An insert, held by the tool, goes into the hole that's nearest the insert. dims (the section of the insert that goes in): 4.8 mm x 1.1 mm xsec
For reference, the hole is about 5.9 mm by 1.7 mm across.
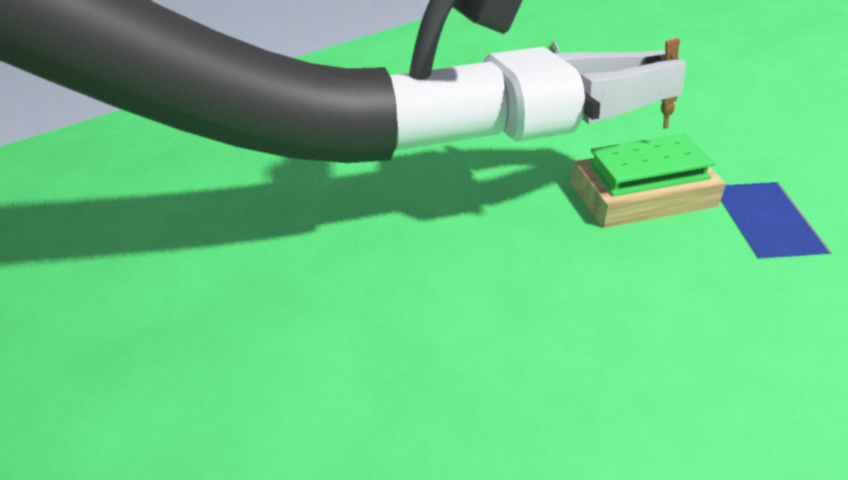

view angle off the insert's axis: 55°
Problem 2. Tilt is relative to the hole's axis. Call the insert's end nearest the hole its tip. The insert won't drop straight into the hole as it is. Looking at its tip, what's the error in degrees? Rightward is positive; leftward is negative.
+7°
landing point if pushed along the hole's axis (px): (661,146)
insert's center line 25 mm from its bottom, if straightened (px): (673,98)
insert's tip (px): (666,128)
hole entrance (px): (656,146)
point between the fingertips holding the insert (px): (672,72)
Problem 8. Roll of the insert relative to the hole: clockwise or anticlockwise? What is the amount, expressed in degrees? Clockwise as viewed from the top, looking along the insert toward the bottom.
Can't tell exactly from this view: somewhere between 22° clockwise and 45° anticlockwise. I'd look again from closer, or from another side.
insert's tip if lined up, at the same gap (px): (660,128)
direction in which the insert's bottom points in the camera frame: [0.14, 0.73, 0.67]
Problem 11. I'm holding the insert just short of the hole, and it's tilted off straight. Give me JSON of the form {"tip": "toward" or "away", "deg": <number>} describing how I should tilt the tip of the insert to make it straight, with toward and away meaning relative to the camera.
{"tip": "toward", "deg": 5}
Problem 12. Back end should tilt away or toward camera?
away
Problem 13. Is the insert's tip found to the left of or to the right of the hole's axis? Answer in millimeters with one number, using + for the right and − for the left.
3.6
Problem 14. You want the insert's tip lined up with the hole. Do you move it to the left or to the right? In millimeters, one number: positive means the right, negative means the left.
-3.6
